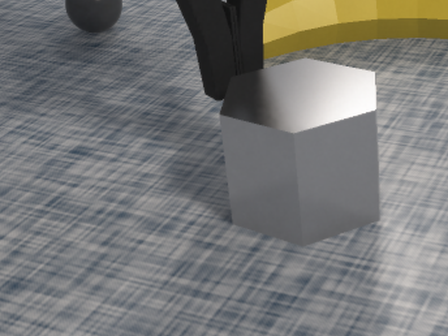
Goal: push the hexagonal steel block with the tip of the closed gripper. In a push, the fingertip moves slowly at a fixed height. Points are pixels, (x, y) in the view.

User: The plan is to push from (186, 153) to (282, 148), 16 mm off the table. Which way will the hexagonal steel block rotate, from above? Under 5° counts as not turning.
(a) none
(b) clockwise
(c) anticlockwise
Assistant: b
